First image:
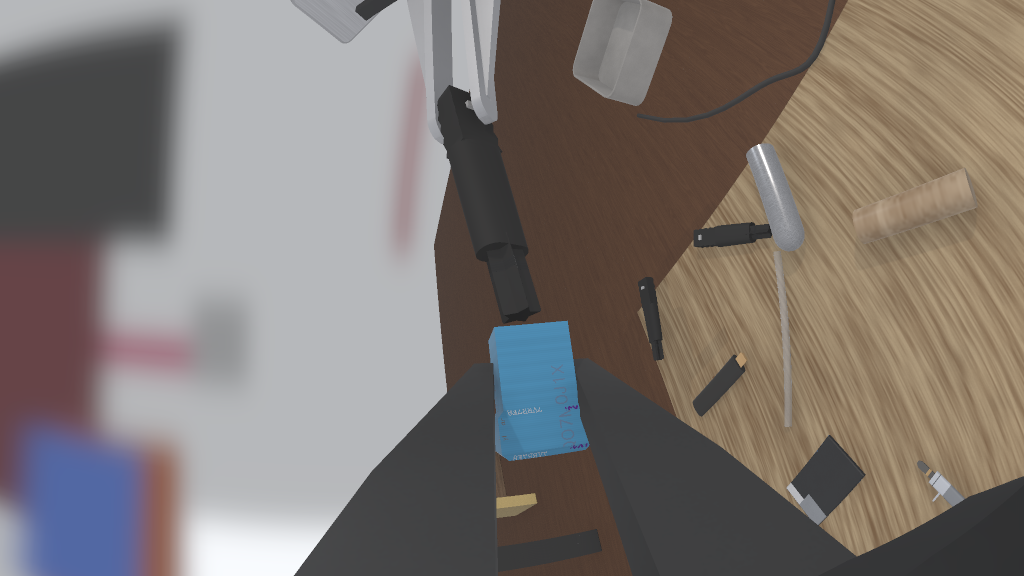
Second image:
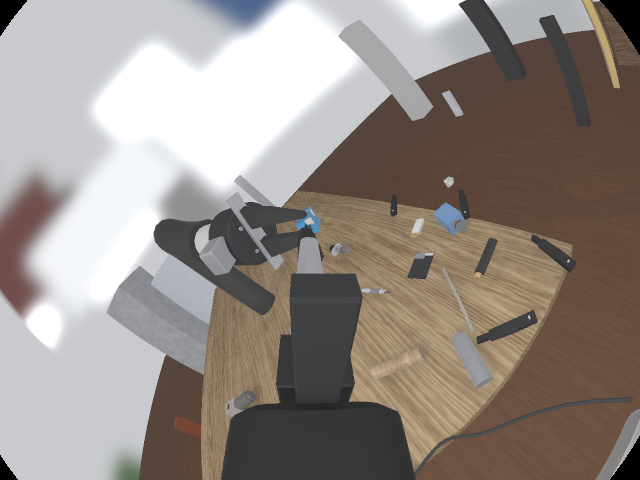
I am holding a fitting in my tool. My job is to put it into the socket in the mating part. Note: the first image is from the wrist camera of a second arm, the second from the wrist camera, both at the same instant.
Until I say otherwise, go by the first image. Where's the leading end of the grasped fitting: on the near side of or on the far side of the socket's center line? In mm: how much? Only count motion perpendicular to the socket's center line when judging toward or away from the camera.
Near side, 1.8 mm
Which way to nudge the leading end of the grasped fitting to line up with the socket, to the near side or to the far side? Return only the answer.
Far side
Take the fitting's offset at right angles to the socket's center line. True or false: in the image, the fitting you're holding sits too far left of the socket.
True
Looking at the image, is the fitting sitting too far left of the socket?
Yes
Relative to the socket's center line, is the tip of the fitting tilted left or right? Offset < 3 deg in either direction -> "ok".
Right
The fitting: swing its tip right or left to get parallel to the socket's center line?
Left
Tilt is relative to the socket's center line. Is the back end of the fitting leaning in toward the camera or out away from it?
away
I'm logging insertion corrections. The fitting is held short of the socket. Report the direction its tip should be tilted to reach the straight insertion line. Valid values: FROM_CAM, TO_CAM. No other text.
FROM_CAM
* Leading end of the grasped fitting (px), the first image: (520, 316)
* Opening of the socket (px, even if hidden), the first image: (525, 331)
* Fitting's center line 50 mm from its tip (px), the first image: (475, 155)
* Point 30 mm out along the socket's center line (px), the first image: (510, 215)
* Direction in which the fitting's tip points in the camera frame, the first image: [0.25, 0.88, -0.40]
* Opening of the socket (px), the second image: (307, 228)
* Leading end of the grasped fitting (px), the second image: (305, 229)
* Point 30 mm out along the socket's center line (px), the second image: (308, 243)
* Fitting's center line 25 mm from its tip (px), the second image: (307, 237)
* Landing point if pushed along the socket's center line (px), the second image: (305, 228)
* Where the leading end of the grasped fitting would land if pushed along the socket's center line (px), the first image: (522, 330)
